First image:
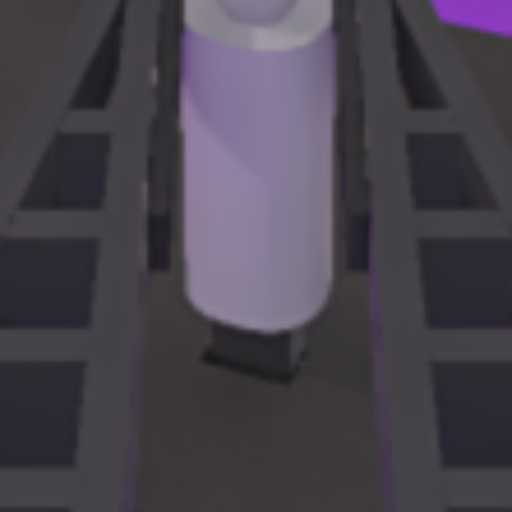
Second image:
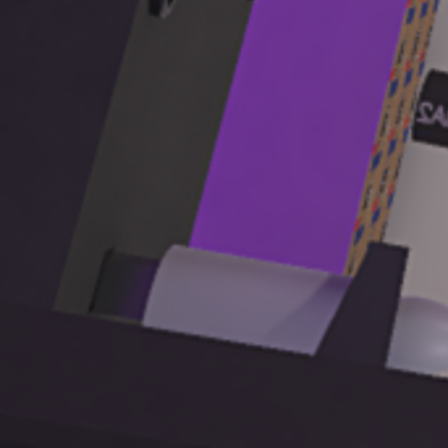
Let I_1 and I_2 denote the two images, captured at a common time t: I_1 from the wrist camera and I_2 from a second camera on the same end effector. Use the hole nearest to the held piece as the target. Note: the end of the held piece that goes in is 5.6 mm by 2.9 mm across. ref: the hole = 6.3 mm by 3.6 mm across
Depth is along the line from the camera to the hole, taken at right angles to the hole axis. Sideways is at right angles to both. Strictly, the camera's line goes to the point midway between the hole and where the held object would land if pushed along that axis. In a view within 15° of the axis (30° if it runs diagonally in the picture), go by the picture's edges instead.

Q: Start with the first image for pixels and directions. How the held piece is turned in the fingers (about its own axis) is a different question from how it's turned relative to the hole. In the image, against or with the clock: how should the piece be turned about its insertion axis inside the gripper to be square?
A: against the clock
